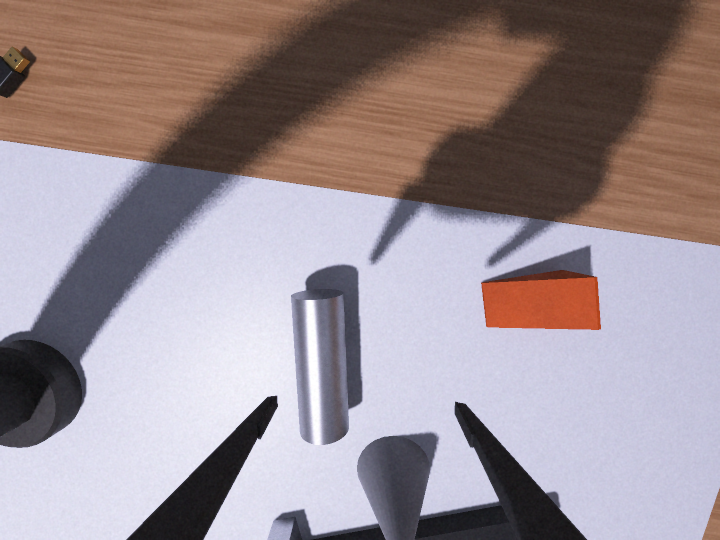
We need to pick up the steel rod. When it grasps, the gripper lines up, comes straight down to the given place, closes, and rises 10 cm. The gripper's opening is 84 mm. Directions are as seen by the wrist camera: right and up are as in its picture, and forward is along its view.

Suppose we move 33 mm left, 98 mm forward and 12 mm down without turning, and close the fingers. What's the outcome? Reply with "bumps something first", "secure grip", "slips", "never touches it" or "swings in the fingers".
secure grip

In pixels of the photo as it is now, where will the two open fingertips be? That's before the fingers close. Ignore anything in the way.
[269, 362] and [374, 366]

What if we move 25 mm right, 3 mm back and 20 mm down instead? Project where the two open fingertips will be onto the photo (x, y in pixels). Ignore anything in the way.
[329, 446] and [511, 454]

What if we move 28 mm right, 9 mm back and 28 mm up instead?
[334, 346] and [524, 352]

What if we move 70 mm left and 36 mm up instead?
[132, 325] and [306, 330]

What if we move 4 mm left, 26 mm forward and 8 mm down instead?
[283, 395] and [432, 400]
